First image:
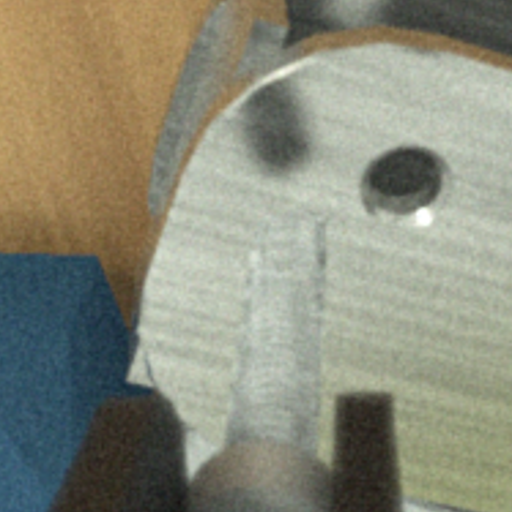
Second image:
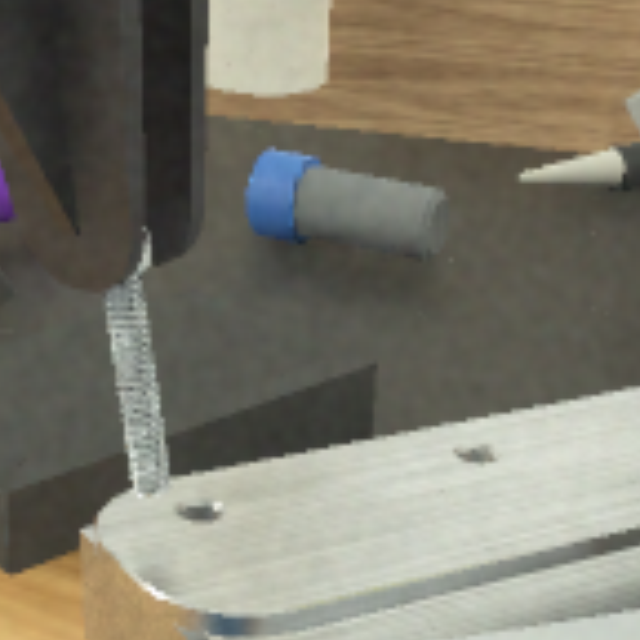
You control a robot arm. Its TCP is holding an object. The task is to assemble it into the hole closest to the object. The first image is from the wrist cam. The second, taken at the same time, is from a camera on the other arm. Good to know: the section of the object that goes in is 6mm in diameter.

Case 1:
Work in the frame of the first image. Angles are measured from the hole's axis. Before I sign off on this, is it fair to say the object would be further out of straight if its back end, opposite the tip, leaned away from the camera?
No
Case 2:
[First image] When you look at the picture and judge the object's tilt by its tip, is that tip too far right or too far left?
The tip is too far right.
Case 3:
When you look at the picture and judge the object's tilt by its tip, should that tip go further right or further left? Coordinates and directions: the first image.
The tip should go further left.
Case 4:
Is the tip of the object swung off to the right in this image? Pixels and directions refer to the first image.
Yes.
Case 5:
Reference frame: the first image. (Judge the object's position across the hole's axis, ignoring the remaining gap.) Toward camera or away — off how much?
2 mm toward the camera.
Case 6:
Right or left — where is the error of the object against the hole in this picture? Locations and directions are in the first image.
Left
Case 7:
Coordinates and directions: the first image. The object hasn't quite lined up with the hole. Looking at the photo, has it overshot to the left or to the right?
It has overshot to the left.
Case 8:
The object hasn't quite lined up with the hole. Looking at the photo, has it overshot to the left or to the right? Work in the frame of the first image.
It has overshot to the left.
